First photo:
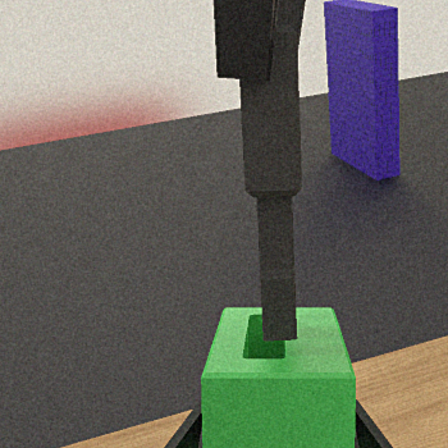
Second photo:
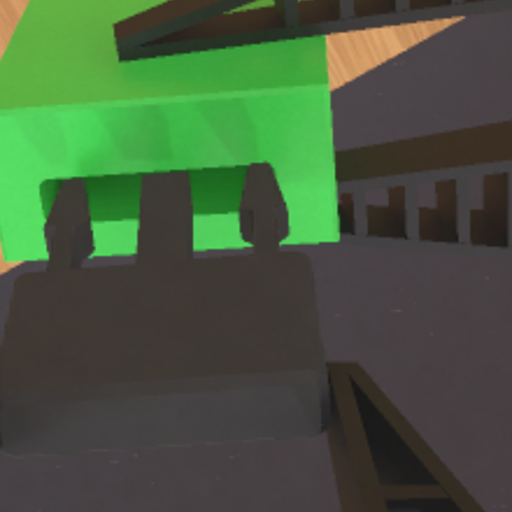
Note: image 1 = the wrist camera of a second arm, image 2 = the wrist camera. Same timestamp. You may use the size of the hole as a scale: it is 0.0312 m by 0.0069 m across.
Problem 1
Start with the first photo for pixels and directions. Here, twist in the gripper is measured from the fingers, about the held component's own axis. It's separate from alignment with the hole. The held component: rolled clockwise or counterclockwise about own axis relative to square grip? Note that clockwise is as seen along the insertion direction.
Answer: counterclockwise
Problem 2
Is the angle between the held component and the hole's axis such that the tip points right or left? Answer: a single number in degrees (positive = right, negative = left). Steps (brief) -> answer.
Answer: Tip at (280, 316)
30 mm back along its center line: (273, 138)
If it were straight, that would be at (280, 138)
The difference has a component of 7.5 px left
At about 6.14 px/mm, that's 7.5 / 6.14 = 1.2 mm
Its tail end leans asin(1.2 / 30) = 2° that way, so its tip points right
Answer: 2
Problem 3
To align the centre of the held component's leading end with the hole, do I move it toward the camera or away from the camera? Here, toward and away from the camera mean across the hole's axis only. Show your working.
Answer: The first photo: tip at (280, 316), hole at (265, 334)
The second photo: tip at (167, 189), hole at (157, 194)
Let g be the gap along the axis, d the offset away from the first photo's camera, and s the offset to the right in the first photo
s ≈ 2.6 mm
In the first photo it looks 3.0 mm out along the axis: 0.97 g + 0.25 d = 3.0
In the second photo it looks 1.1 mm across the axis (right is positive): -0.96 d - 0.28 s = 1.1
Solving: g = 3.6 mm, d = -1.9 mm
Answer: away
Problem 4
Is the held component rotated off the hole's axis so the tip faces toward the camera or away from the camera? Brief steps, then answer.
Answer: If it were straight, the held component would be seen about 77° from end-on
It's seen about 74° from end-on
Its tail end leans 77 - 74 = 3° toward the camera, so its tip points away from the camera
Answer: away
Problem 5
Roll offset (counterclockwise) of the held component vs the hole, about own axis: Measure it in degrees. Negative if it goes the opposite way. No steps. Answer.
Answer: -1
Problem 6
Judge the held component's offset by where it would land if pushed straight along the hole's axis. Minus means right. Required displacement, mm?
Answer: 2.6 mm
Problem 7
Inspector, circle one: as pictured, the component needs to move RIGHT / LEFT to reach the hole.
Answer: Left
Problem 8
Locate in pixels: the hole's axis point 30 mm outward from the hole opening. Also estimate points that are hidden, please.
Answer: (265, 160)
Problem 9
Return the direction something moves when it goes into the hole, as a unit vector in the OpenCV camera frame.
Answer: [0.00, 0.98, 0.20]
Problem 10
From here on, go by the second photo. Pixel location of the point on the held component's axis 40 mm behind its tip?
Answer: (160, 383)
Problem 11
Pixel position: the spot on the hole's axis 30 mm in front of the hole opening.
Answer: (134, 320)
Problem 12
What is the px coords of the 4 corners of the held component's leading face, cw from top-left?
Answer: (61, 180), (270, 161), (273, 198), (67, 215)
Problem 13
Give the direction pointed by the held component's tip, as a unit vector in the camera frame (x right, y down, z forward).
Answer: [0.04, -0.48, 0.88]
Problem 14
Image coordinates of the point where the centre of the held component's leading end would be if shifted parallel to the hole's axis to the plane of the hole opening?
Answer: (169, 176)
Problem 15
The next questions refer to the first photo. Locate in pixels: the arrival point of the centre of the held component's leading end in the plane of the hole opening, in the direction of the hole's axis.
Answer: (280, 336)
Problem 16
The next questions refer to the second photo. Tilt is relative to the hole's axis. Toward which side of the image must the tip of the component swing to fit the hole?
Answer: Right
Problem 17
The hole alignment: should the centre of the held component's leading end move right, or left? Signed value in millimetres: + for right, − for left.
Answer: -1.1
